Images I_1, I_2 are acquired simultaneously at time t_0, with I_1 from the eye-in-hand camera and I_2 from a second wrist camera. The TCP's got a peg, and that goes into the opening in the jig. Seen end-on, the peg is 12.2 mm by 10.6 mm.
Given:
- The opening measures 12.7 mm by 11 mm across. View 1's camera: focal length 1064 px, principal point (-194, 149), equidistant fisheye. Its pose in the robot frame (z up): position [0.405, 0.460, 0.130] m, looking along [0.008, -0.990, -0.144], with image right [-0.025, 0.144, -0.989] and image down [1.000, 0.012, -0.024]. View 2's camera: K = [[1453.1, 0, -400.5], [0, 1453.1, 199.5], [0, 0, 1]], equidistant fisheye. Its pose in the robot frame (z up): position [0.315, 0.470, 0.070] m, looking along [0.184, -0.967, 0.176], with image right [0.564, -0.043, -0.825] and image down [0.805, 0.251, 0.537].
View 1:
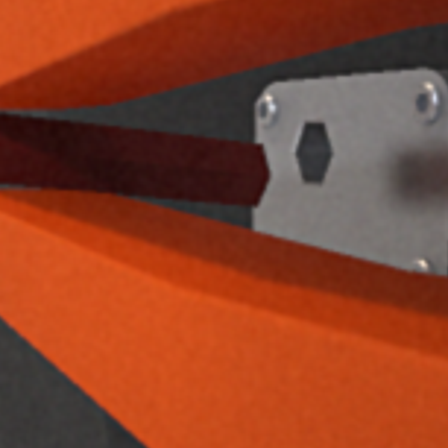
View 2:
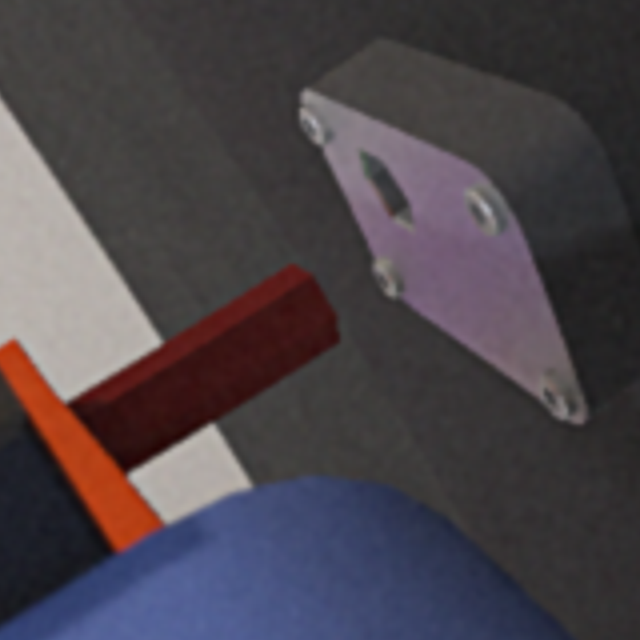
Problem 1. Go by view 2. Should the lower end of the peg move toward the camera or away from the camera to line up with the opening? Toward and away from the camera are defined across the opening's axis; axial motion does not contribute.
away

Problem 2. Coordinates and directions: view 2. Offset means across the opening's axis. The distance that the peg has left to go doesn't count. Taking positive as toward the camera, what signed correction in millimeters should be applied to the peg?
-3.9 mm

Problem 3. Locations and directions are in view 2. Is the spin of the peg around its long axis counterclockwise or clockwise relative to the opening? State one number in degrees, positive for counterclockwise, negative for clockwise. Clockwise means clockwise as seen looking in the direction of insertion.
0

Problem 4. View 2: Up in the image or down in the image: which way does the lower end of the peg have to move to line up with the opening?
up

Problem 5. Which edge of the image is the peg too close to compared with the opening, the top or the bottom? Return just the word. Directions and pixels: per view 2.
bottom

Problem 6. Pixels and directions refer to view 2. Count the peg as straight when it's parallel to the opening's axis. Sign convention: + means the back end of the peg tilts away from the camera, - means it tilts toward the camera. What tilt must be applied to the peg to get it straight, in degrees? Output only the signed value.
+5

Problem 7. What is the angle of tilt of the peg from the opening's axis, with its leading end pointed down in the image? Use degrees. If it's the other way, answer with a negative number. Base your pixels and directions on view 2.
2
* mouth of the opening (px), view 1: (311, 152)
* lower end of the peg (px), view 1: (250, 175)
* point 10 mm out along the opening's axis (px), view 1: (266, 151)
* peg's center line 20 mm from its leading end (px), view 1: (151, 164)
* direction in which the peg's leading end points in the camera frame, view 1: [0.97, 0.09, 0.21]
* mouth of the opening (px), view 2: (387, 190)
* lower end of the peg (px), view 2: (316, 302)
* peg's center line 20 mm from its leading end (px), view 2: (190, 381)
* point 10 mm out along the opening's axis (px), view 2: (329, 231)
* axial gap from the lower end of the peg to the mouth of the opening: 17.7 mm
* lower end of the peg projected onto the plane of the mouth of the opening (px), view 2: (421, 228)
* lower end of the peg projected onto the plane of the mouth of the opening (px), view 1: (331, 176)
